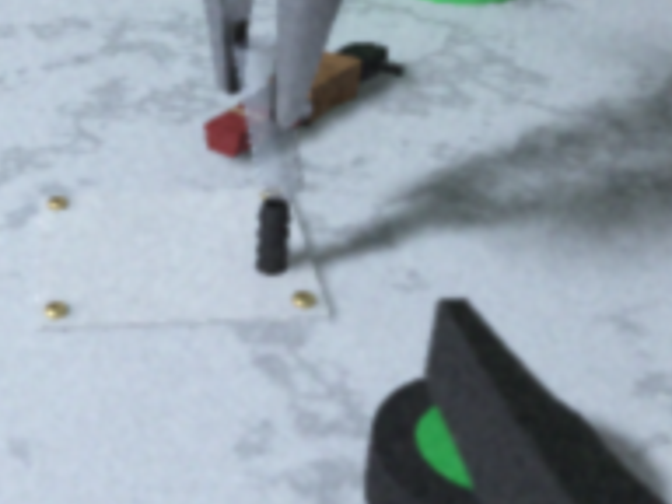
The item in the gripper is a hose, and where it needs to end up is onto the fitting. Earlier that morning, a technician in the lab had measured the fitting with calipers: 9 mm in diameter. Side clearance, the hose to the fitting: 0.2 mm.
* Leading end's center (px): [282, 189]
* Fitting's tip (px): [275, 202]
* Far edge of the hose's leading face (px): [283, 179]
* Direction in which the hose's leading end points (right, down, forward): [0.24, 0.86, 0.45]
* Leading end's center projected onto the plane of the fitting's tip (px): [282, 200]
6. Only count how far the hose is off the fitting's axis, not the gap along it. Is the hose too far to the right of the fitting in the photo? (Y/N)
Y
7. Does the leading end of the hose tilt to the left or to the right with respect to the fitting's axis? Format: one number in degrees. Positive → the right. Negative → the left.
+12
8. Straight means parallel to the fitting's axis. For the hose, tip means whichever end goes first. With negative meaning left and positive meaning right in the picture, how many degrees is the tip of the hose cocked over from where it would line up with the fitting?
12°
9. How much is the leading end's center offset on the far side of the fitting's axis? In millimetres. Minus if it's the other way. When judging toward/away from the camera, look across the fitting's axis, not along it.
+1.6
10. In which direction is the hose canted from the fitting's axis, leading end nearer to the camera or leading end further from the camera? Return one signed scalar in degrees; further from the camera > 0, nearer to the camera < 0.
-4
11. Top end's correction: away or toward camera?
toward
